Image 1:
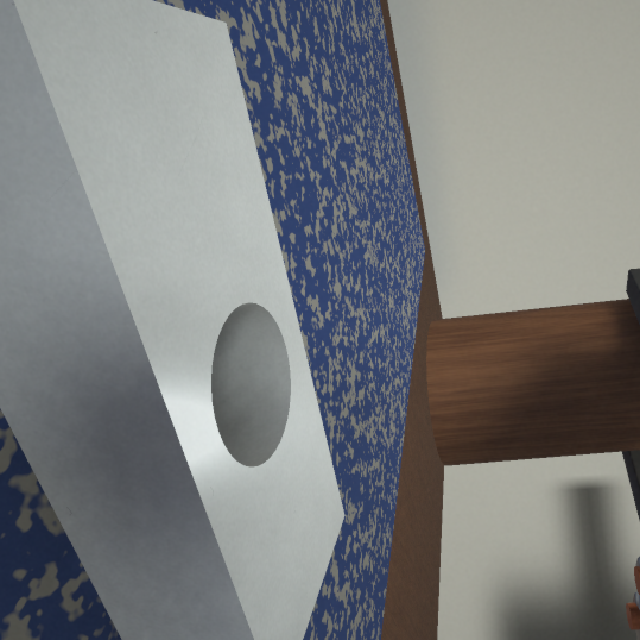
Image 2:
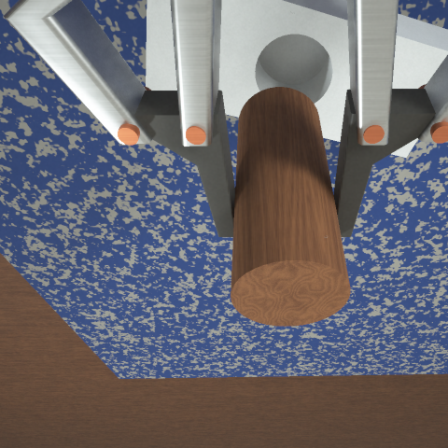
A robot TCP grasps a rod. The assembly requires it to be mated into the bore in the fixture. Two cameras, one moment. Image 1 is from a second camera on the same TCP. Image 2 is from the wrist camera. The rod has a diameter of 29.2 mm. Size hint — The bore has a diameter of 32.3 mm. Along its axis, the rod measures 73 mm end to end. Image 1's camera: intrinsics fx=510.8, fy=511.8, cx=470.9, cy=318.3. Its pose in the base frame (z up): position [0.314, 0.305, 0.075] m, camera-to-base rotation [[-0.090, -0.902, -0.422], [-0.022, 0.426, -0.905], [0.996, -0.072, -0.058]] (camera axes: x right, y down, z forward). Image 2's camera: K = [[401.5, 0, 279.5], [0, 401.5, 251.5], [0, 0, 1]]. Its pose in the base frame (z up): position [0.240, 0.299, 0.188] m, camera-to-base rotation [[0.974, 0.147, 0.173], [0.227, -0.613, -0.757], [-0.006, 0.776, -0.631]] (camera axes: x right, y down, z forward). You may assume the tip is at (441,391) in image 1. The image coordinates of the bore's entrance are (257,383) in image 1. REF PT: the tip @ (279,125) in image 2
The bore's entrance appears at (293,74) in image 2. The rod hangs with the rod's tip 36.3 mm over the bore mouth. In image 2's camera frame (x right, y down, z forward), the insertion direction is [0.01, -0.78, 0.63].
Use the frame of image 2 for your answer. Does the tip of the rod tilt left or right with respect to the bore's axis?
Left
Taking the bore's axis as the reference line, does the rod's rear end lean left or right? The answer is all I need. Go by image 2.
Right
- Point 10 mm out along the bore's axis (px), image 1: (306,379)
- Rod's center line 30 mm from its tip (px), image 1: (590,377)
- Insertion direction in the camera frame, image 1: [-1.00, 0.07, 0.06]
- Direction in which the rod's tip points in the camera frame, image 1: [-0.99, 0.11, 0.09]
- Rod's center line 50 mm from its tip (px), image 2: (285,227)
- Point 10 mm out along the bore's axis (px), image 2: (294,87)
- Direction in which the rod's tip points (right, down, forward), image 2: [-0.04, -0.77, 0.63]
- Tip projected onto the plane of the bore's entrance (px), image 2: (279,75)
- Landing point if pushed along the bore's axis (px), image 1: (267,402)
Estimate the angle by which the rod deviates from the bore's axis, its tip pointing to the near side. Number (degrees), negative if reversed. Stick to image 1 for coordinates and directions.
-2
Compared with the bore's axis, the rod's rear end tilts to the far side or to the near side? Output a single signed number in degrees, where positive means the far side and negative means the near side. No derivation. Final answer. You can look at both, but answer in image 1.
-2
